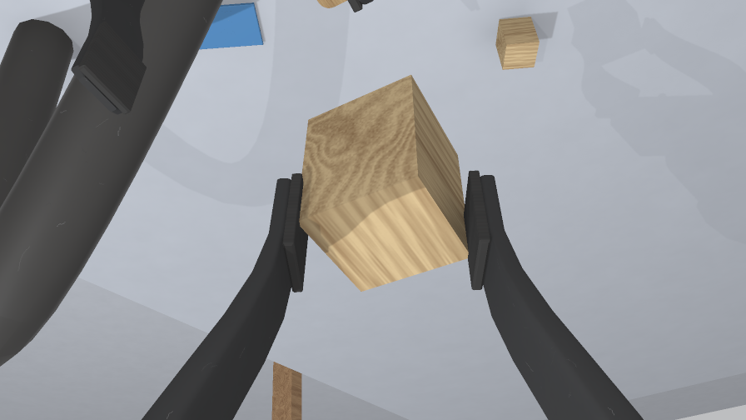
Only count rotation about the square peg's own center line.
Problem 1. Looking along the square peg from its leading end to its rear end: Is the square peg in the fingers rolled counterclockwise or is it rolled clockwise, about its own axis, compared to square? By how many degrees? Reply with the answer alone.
27° clockwise
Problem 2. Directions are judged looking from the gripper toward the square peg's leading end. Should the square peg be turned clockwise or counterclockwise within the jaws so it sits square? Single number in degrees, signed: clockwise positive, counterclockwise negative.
+27
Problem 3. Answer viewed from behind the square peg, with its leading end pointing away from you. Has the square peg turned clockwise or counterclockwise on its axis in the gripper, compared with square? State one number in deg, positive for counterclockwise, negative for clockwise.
+27
